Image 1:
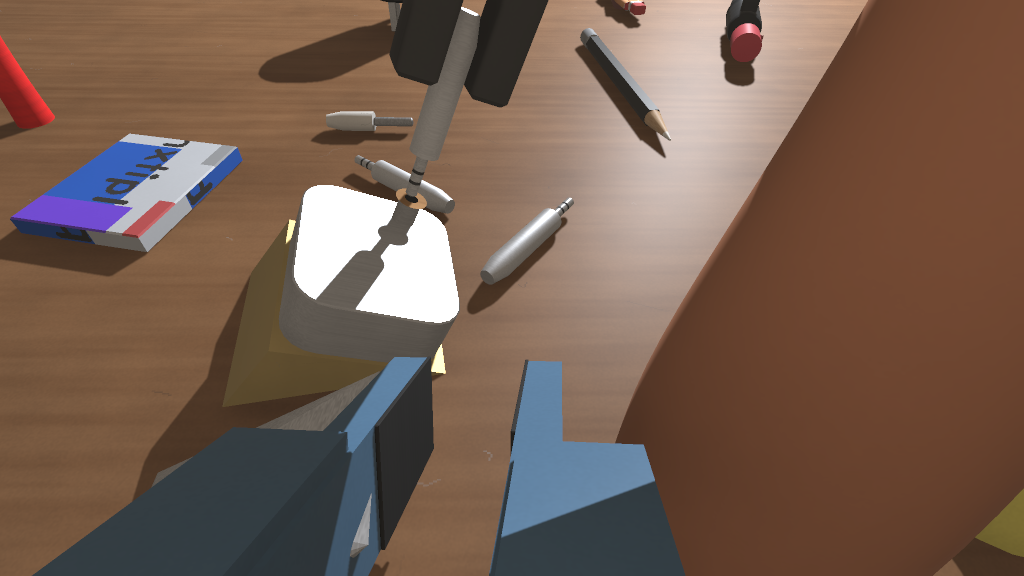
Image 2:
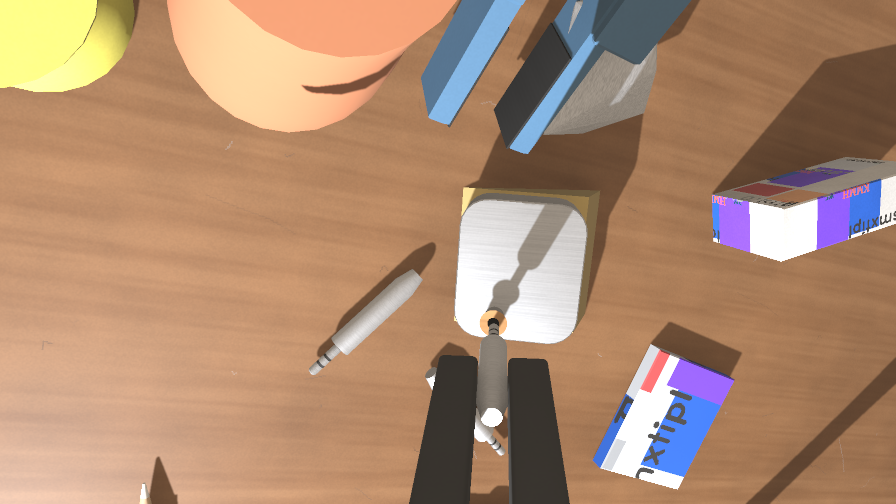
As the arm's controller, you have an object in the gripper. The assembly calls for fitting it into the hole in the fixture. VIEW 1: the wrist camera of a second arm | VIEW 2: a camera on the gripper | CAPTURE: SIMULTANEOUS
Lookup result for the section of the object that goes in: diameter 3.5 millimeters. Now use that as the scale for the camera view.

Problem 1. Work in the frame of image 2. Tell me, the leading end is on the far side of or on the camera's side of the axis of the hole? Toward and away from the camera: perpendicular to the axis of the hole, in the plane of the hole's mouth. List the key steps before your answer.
Image 2: leading end at (493, 327), hole at (493, 323)
Image 1: leading end at (410, 194), hole at (411, 198)
Let g be the gap along the axis, d the offset away from image 2's camera, and s the offset to the right in image 2
s ≈ 0.4 mm
In image 2 it looks 1.4 mm out along the axis: 0.34 g + 0.94 d = 1.4
In image 1 it looks 1.1 mm out along the axis: 0.85 g + 0.51 d - 0.12 s = 1.1
Solving: g = 0.6 mm, d = 1.3 mm
Answer: far side
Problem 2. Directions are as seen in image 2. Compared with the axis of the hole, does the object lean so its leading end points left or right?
left
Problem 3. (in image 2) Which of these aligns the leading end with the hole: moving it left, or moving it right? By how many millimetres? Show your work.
Leading end at (493, 327), hole at (493, 323)
Gap along the axis ≈ 0.6 mm
Pushed straight in, it lands at (493, 326)
Its miss has a component of 1.1 px right
Scale that way ≈ 2.87 px/mm
Offset = 1.1 / 2.87 = 0.4 mm
Answer: 0.4 mm left
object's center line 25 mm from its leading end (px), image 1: (435, 117)
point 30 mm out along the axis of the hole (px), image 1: (447, 110)
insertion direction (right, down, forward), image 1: [-0.44, 0.69, 0.57]
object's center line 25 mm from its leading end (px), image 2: (492, 363)
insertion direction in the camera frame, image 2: [0.12, -0.22, 0.97]
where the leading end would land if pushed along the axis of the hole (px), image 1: (410, 196)
